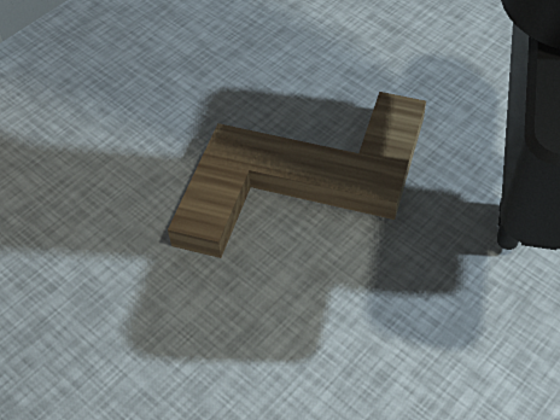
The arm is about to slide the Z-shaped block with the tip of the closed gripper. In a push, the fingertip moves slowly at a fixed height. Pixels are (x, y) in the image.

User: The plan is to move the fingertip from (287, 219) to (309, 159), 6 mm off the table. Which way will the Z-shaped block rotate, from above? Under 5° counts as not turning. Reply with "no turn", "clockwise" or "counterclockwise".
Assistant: no turn

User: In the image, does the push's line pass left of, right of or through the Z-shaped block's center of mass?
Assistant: Through it
